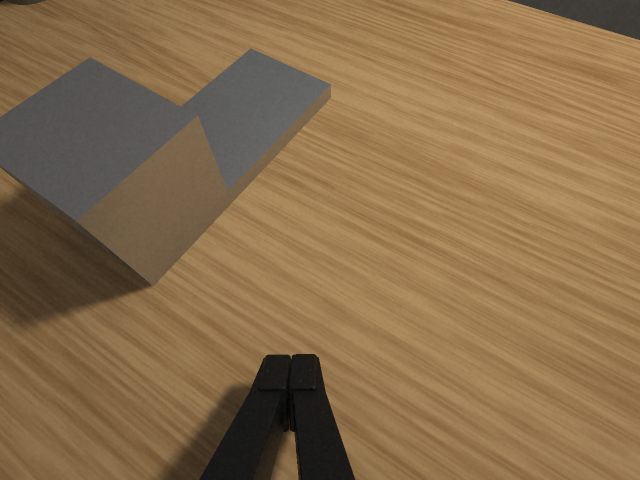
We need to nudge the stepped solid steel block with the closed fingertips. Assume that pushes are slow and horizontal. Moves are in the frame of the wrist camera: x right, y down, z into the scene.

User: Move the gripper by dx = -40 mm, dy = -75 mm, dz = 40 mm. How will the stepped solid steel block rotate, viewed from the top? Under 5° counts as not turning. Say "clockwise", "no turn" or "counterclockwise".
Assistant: counterclockwise

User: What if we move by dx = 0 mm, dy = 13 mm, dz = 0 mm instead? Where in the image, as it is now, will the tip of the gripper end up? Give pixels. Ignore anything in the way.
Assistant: (292, 414)

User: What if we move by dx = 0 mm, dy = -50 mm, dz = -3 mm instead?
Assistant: (291, 226)

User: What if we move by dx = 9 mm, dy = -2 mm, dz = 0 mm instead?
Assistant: (319, 368)

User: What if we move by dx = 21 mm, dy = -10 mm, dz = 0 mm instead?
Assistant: (353, 345)
